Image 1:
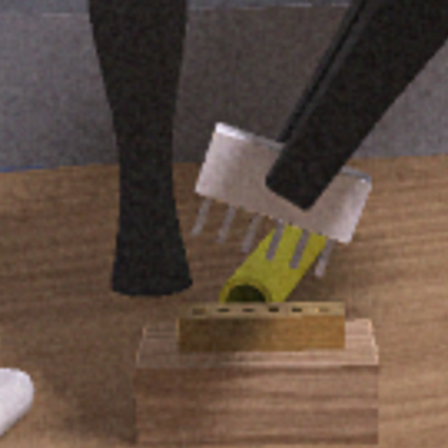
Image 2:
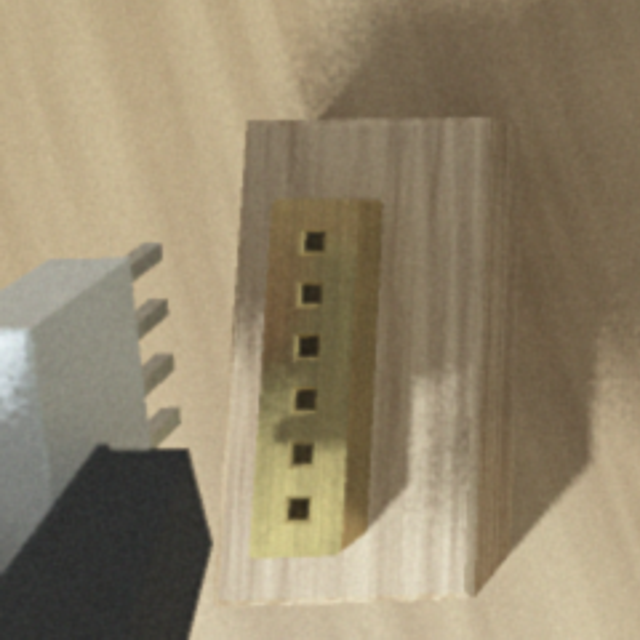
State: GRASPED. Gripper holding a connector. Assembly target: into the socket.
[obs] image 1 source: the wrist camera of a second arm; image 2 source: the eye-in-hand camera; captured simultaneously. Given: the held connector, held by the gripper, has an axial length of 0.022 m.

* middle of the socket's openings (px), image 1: (260, 309)
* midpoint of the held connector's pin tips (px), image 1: (256, 254)
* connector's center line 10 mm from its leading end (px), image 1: (273, 208)
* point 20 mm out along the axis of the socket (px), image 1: (259, 214)
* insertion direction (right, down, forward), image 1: [0.04, 0.91, 0.41]
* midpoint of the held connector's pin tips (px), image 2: (168, 388)
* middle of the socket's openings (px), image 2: (305, 373)
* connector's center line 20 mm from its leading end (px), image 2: (26, 526)
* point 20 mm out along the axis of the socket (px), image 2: (213, 403)
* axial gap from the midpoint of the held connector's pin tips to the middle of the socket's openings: 13.7 mm
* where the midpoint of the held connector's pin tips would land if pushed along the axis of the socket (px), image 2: (236, 369)
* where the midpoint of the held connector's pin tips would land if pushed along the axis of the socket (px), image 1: (257, 320)

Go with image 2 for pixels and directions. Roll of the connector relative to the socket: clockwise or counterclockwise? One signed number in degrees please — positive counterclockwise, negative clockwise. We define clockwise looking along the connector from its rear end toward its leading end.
0

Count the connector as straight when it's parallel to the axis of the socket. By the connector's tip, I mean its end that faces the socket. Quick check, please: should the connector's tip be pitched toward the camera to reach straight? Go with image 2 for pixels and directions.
No

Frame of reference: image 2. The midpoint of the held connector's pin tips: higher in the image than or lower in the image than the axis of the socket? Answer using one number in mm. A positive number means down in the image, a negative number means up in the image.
-2.3

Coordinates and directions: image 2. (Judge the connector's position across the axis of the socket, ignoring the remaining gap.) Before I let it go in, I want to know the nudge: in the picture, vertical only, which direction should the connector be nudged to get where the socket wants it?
Down

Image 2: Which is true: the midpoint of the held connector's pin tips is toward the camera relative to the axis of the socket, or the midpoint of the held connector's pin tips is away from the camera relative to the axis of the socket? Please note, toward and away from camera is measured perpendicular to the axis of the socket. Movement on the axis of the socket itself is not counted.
away

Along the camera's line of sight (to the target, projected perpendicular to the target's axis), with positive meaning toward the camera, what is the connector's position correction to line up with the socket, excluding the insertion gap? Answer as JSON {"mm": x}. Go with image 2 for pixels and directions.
{"mm": 6.2}

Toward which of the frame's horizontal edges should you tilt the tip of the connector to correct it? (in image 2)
Toward the bottom edge

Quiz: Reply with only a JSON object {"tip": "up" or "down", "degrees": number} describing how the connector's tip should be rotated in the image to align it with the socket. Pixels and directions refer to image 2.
{"tip": "down", "degrees": 20}
